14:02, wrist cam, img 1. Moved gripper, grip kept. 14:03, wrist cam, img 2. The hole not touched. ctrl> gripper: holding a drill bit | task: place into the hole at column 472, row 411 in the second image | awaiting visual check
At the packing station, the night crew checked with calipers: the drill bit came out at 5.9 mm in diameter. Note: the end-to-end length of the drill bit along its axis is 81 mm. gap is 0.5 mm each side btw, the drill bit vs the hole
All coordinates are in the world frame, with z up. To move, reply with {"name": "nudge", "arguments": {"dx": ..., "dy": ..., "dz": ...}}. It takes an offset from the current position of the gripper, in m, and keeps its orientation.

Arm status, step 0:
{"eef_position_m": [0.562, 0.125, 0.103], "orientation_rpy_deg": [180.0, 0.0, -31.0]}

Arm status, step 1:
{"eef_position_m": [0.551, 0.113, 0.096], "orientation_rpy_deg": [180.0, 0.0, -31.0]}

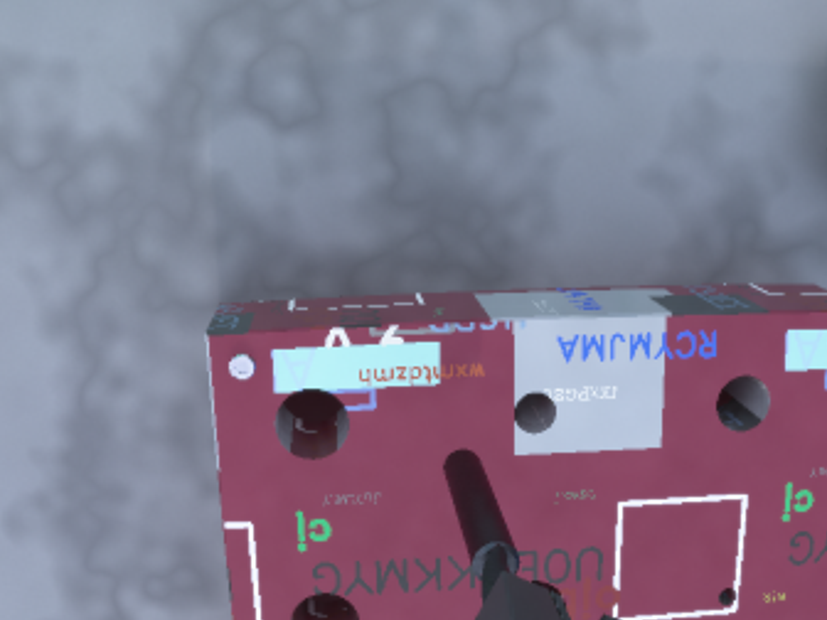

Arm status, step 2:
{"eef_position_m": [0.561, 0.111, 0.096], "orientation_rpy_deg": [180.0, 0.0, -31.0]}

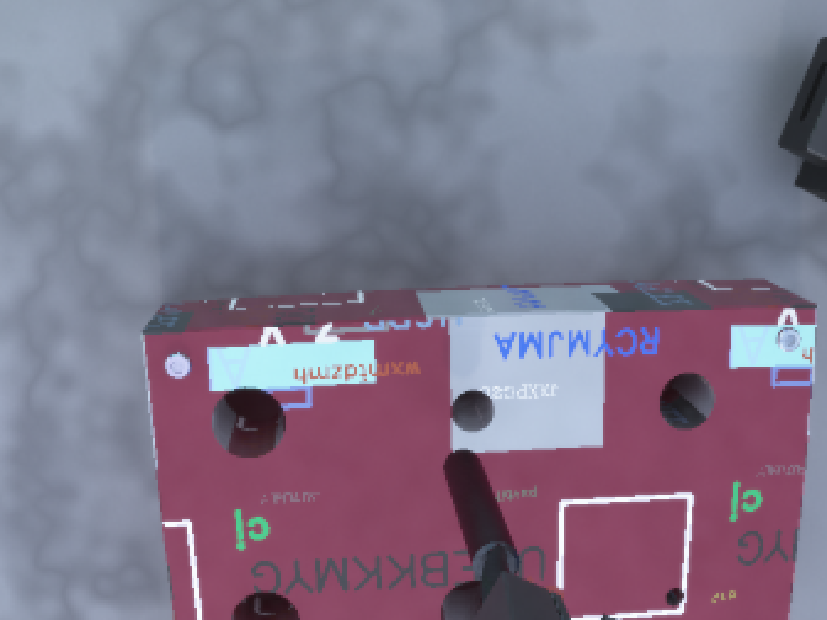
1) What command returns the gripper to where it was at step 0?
{"name": "nudge", "arguments": {"dx": 0.001, "dy": 0.014, "dz": 0.007}}
